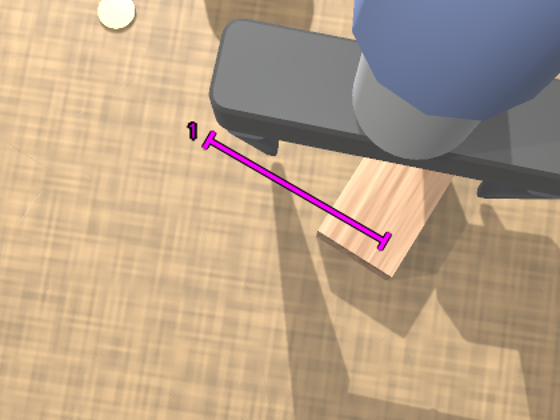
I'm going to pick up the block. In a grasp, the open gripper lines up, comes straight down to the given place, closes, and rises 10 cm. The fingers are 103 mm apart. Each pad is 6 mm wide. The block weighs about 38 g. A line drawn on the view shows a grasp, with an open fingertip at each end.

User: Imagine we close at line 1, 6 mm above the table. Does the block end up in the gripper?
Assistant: No
